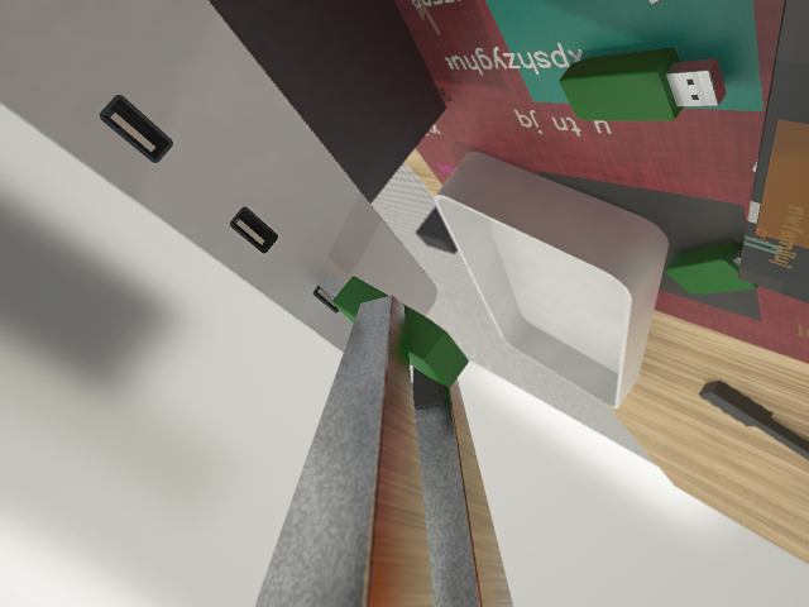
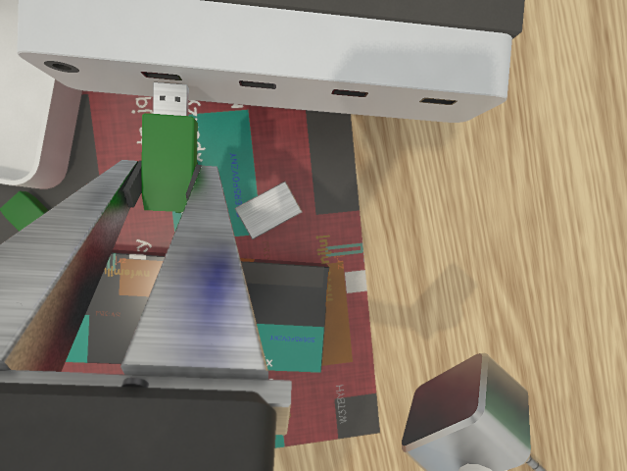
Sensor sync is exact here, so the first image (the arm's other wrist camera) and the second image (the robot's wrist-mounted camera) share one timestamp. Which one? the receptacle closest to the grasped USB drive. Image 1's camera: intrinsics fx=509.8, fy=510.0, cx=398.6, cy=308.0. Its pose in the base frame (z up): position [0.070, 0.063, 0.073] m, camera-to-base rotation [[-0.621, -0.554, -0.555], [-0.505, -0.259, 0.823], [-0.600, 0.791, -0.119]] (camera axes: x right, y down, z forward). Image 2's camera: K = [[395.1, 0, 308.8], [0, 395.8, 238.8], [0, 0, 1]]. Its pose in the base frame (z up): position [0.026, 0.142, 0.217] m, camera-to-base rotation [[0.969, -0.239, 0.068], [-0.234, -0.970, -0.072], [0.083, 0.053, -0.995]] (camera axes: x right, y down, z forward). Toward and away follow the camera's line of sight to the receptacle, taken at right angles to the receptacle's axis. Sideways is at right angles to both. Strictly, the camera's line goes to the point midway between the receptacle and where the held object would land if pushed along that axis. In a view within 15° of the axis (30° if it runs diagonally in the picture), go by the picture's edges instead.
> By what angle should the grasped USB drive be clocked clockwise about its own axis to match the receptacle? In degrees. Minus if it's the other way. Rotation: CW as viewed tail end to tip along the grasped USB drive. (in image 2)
-3

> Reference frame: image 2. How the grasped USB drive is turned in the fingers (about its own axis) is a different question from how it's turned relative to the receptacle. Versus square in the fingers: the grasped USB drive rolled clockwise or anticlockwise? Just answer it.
Clockwise

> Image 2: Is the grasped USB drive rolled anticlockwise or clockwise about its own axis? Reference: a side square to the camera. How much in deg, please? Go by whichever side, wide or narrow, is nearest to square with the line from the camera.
12 deg anticlockwise

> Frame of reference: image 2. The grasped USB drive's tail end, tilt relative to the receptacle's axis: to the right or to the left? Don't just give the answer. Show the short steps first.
Tip at x=171, y=84
30 mm back along its center line: x=170, y=165
If it were straight, that would be at x=167, y=165
The difference has a component of 2.4 px to the right
At about 2.81 px/mm, that's 2.4 / 2.81 = 0.9 mm
Its tail end leans asin(0.9 / 30) = 2° that way, so its tip points to the left
Answer: Right

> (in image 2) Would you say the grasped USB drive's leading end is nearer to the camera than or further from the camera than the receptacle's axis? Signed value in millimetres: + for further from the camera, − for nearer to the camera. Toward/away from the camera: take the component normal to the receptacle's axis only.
+0.9

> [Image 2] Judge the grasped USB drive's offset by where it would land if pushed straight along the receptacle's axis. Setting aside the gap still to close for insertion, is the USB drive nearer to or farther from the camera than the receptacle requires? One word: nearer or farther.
farther
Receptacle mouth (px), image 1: x=330, y=296
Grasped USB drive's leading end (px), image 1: x=333, y=289
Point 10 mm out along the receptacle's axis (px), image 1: x=350, y=309
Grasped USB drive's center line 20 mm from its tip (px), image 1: x=375, y=316
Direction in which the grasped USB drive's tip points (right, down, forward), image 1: [-0.66, -0.39, 0.64]
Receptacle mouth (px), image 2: x=161, y=76
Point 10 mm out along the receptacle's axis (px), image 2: x=160, y=103
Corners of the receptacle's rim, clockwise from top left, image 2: x=142, y=72, x=177, y=75, x=180, y=79, x=146, y=76
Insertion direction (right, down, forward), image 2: [0.06, -1.00, -0.05]
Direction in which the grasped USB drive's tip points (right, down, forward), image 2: [0.04, -1.00, -0.07]
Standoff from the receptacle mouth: 2.3 mm
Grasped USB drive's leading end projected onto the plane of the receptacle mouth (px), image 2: x=171, y=78
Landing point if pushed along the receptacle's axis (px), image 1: x=328, y=286
